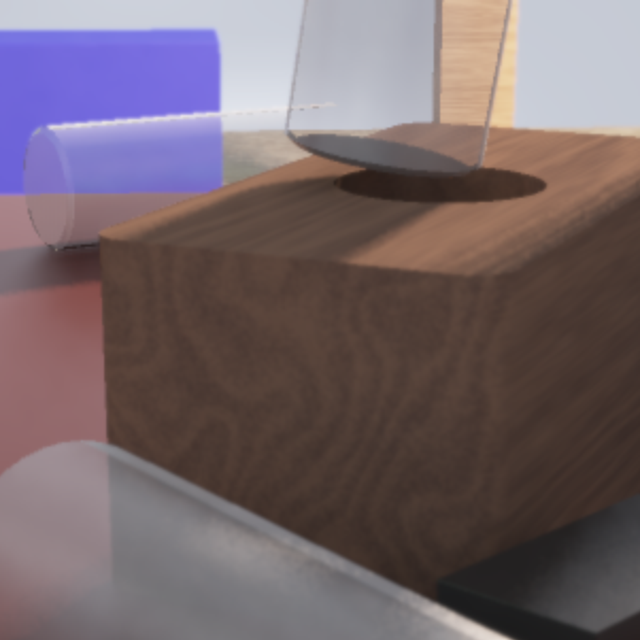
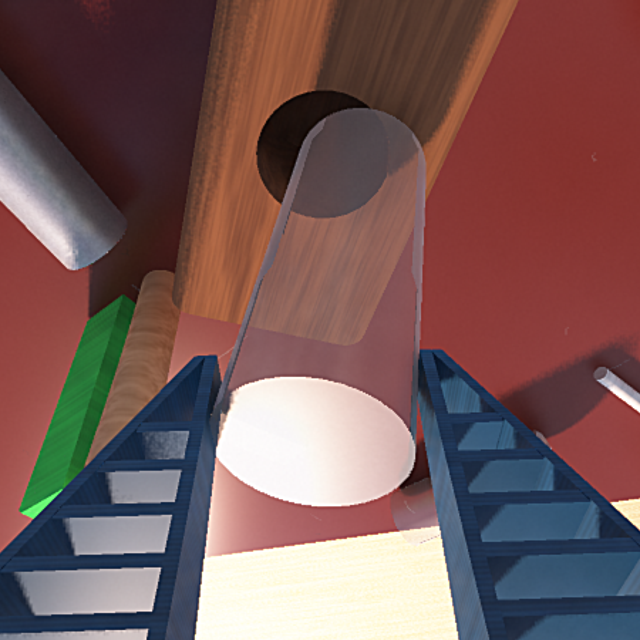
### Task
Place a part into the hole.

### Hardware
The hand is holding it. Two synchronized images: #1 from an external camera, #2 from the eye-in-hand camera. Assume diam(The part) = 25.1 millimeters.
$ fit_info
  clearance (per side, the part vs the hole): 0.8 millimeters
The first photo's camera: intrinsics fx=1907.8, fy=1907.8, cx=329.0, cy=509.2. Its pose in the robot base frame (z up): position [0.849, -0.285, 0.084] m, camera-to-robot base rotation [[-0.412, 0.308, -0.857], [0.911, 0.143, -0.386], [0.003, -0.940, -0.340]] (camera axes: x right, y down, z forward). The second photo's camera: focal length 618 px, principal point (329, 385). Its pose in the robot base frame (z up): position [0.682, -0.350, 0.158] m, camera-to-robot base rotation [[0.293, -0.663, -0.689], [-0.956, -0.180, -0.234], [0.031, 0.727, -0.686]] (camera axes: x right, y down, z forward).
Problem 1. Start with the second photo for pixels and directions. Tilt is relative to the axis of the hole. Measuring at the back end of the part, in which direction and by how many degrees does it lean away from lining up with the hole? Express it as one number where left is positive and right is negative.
+9°
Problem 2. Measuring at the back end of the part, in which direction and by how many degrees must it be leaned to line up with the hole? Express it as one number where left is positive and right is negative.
-9°
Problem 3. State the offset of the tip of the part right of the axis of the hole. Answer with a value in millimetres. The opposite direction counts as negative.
7.3
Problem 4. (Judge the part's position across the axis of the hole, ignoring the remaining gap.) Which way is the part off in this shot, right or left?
It's off to the right.
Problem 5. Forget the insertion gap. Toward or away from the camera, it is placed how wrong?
Too far away from the camera
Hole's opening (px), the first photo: (440, 183)
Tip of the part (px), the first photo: (382, 155)
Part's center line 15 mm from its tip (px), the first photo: (402, 33)
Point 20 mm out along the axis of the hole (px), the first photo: (443, 18)
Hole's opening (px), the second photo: (323, 159)
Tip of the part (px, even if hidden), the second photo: (361, 170)
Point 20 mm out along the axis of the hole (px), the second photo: (326, 213)
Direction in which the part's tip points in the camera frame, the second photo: [0.13, -0.72, 0.68]
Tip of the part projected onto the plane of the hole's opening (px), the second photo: (360, 162)
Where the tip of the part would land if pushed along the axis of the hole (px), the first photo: (381, 180)
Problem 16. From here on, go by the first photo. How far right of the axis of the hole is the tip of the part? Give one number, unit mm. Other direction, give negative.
-7.3
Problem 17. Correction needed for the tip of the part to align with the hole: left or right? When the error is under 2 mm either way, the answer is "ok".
Right
